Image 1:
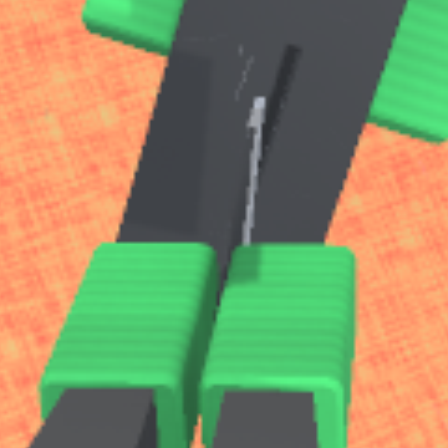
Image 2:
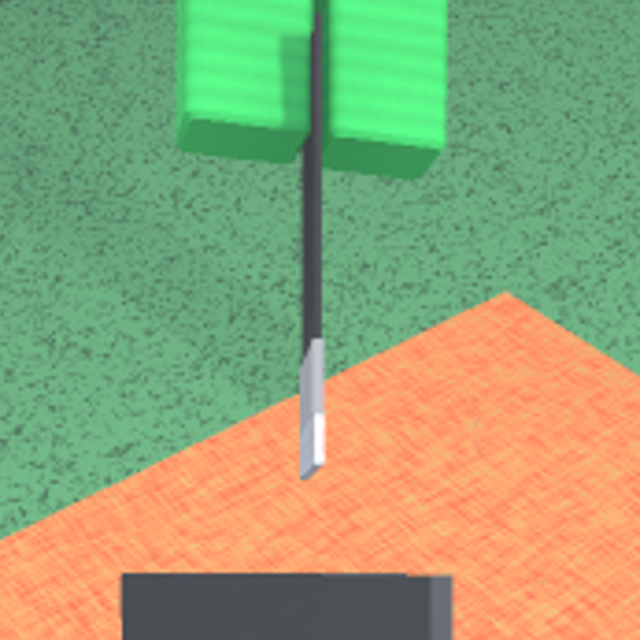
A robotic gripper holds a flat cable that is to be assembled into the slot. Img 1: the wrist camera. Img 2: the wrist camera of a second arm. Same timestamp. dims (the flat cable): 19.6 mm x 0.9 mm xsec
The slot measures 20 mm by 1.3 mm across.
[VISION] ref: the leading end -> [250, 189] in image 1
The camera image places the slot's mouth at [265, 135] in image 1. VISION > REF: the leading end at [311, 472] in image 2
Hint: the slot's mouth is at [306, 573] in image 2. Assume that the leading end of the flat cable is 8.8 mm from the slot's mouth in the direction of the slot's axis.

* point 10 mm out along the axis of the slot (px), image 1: [259, 165]
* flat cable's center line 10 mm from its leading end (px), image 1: [242, 224]
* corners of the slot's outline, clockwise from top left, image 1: [287, 46], [299, 50], [244, 221], [233, 217]
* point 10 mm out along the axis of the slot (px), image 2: [306, 456]
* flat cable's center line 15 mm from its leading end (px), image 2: [311, 297]
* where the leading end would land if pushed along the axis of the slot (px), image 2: [311, 573]
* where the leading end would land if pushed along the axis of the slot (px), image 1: [256, 162]
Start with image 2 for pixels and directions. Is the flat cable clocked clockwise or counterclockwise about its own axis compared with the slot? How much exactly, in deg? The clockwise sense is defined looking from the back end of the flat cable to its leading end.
11° counterclockwise
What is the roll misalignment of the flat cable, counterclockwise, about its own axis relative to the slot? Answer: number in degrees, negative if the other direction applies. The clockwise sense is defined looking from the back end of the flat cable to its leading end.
11
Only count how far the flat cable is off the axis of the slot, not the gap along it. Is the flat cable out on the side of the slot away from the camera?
Yes
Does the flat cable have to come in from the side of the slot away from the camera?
Yes
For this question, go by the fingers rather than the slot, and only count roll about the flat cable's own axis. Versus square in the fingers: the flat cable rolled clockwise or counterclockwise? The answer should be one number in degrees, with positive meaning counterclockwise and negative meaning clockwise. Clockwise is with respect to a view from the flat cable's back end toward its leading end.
-7
